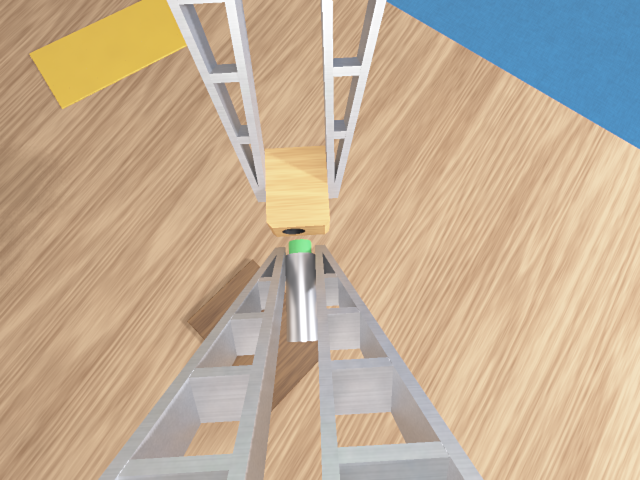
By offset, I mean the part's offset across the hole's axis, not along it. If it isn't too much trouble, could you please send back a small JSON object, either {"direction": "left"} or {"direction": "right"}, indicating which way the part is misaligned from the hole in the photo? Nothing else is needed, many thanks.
{"direction": "right"}
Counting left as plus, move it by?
2.5 mm
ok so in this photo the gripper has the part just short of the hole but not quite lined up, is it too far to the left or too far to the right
too far to the right
